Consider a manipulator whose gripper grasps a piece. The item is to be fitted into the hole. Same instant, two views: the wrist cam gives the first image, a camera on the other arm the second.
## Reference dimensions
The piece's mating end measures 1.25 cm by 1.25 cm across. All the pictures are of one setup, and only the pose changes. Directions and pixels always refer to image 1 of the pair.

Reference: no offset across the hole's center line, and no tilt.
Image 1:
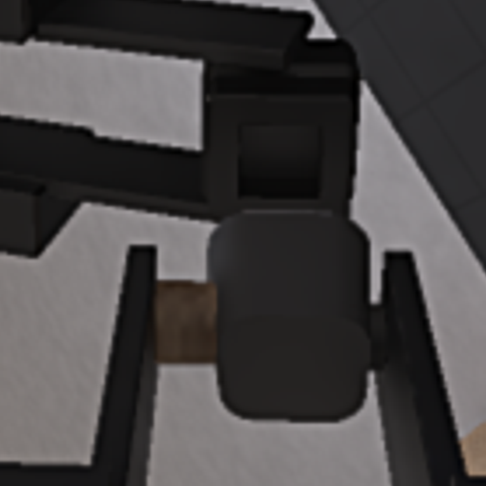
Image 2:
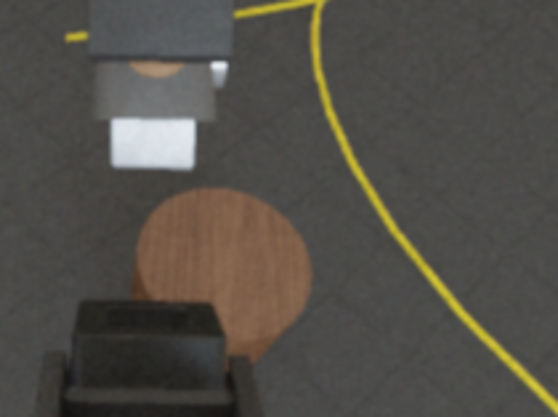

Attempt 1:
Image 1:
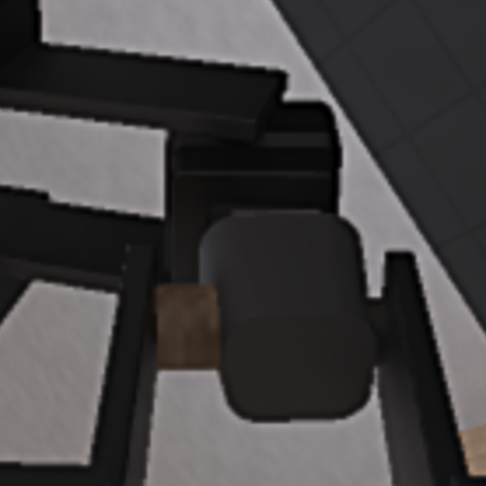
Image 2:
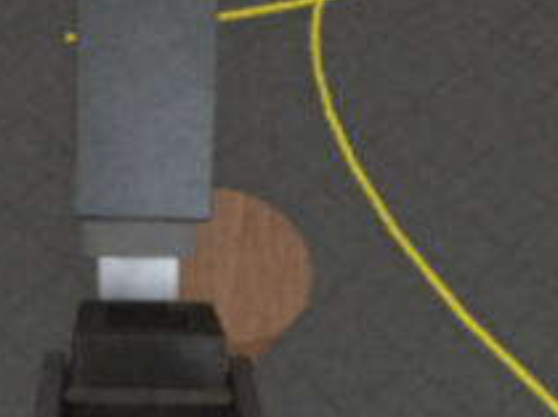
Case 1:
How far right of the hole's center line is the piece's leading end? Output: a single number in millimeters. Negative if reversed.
3.0

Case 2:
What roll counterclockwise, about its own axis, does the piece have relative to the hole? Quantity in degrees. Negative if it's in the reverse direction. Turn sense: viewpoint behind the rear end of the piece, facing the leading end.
0

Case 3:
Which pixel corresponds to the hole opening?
(253, 245)

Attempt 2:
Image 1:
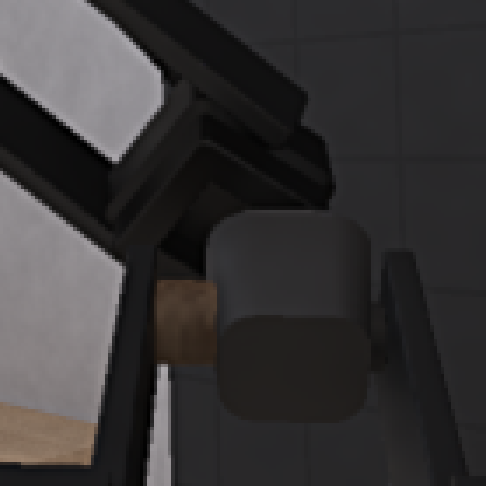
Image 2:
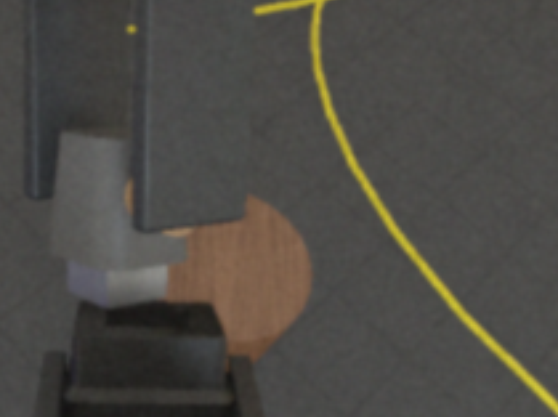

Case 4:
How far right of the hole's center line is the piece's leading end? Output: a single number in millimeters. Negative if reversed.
9.3

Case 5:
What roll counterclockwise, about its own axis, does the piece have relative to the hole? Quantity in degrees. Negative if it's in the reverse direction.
35

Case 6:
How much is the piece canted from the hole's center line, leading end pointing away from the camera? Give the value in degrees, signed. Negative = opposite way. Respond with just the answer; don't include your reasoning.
2

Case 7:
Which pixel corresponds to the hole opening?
(221, 238)

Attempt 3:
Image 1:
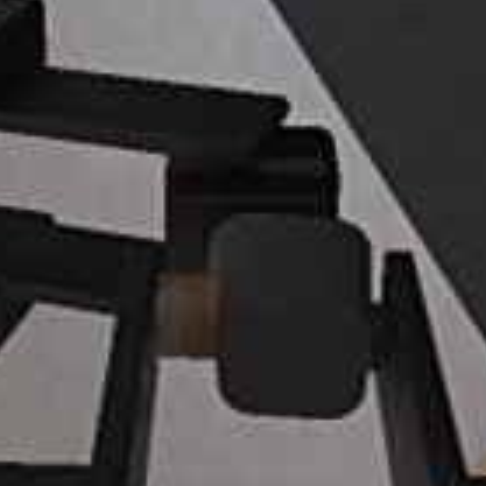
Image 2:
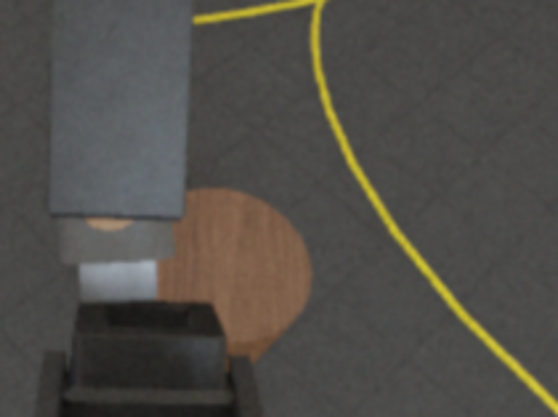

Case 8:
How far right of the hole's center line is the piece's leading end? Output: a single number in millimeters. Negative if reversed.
5.4

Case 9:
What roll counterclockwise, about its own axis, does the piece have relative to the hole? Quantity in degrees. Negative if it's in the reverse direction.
-2

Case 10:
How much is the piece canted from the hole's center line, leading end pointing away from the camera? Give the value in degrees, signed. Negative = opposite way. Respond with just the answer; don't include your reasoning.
4

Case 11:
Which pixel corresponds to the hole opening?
(250, 270)

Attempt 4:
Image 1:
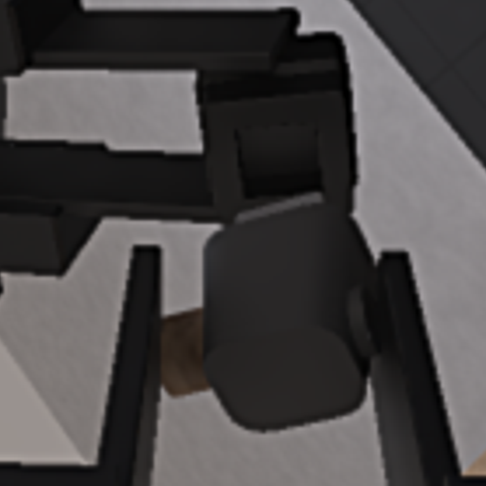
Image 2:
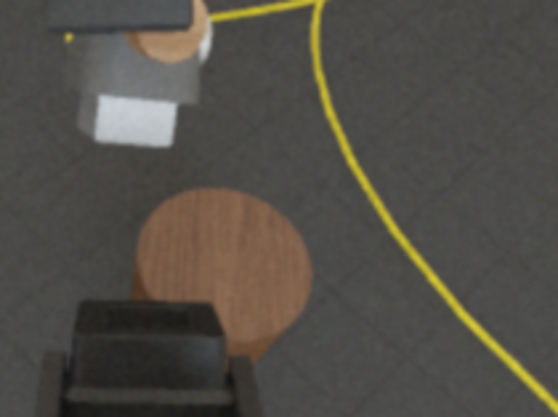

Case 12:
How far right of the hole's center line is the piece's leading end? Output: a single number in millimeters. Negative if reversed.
1.5

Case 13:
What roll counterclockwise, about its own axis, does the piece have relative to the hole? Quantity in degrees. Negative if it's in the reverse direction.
16

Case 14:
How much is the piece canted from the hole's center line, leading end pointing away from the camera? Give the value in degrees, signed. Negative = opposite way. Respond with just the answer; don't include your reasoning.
-6

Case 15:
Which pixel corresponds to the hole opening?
(279, 162)
